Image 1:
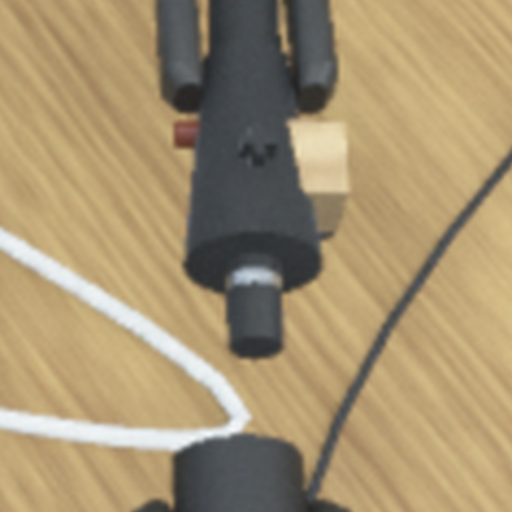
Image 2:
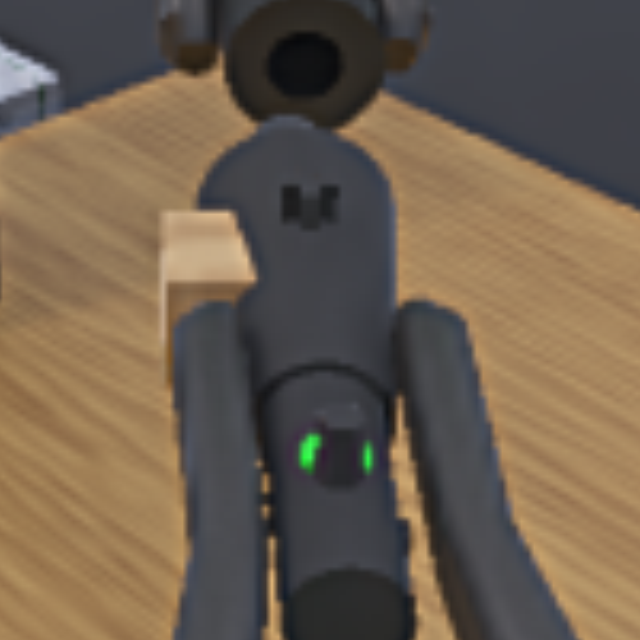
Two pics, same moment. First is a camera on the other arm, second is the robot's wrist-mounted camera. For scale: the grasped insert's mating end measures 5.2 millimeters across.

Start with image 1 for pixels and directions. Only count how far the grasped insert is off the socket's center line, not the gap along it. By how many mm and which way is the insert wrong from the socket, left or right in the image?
2.4 mm right
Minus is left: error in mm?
2.4 mm
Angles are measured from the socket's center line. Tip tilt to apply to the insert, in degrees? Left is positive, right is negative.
-2°
